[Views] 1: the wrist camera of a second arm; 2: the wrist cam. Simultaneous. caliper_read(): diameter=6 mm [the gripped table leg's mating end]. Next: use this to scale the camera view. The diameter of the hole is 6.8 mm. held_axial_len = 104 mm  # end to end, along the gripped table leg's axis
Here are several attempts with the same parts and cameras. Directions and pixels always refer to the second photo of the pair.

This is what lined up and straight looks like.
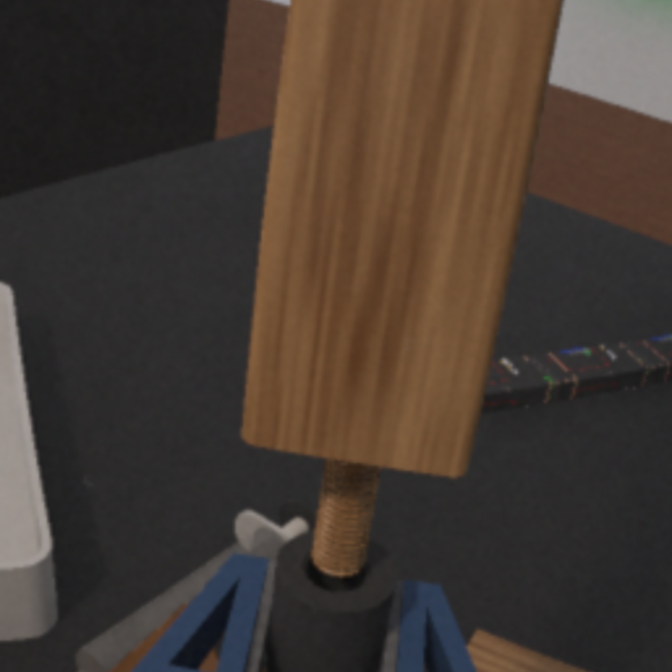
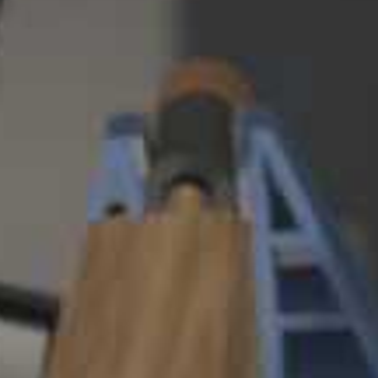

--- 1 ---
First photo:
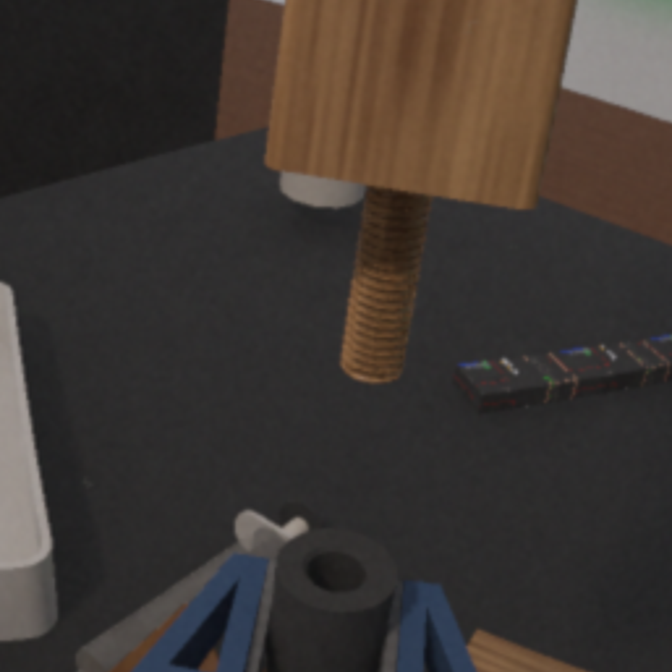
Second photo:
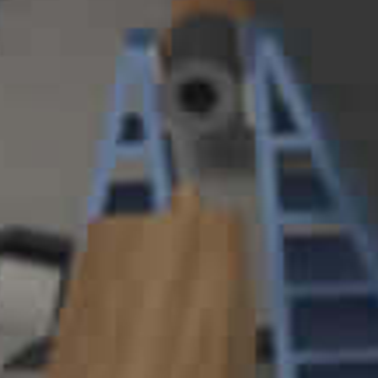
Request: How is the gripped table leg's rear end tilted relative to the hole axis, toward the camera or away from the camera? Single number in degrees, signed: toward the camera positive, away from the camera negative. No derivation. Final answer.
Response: 0
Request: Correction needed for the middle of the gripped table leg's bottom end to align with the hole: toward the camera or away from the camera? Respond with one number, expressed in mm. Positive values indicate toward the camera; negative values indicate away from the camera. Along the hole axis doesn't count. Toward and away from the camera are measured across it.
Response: 3.2
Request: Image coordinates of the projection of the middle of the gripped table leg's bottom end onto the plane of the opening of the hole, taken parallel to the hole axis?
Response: [202, 115]
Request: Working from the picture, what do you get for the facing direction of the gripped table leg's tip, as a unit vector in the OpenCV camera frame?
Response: [0.06, -0.47, 0.88]

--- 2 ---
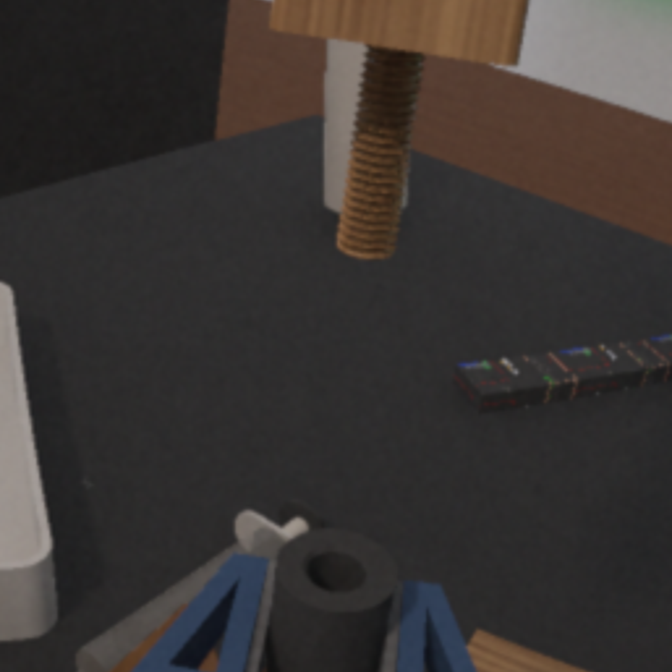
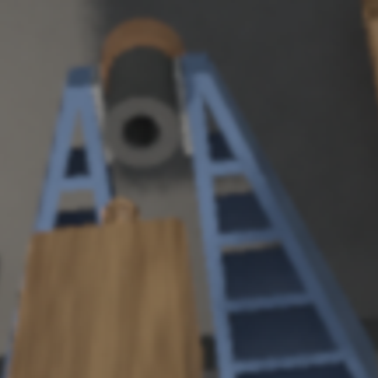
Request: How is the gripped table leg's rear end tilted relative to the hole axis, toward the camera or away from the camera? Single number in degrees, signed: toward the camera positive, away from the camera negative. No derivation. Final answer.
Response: 2
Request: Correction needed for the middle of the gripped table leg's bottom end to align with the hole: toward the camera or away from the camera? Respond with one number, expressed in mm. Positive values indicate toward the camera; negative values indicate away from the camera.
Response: -5.3
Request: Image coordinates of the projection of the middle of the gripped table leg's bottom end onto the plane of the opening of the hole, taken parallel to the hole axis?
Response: [126, 105]
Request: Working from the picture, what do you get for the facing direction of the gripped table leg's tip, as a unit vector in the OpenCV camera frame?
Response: [-0.04, -0.45, 0.89]

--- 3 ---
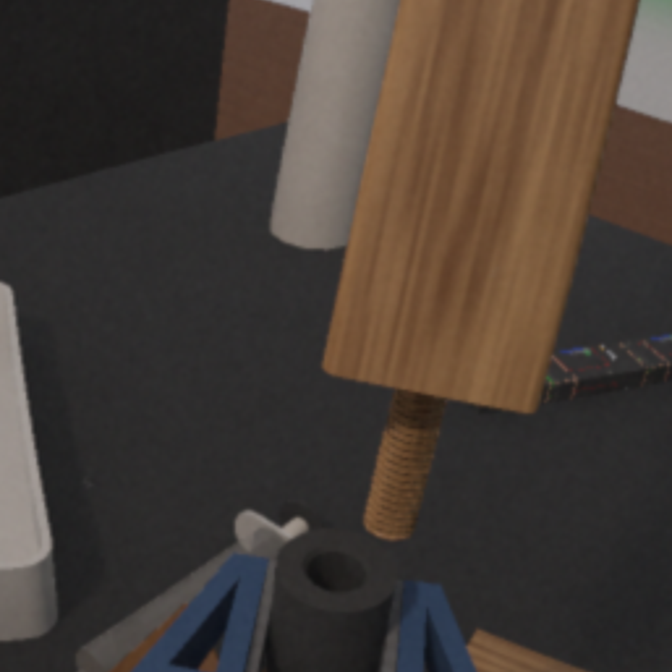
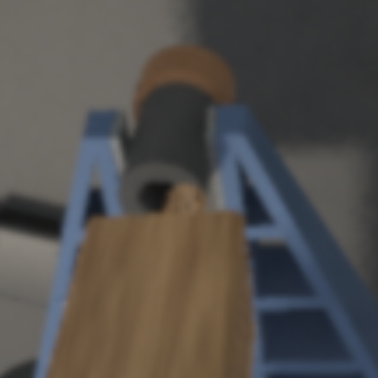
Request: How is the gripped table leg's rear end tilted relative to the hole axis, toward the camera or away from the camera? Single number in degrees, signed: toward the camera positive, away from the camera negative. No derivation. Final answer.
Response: 8
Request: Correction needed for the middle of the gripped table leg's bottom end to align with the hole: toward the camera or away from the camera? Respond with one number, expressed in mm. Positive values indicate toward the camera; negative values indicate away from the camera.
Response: -4.6
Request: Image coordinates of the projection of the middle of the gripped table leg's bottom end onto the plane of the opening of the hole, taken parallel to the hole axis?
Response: [190, 181]
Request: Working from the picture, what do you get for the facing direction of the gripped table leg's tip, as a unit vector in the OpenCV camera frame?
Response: [0.06, -0.47, 0.88]
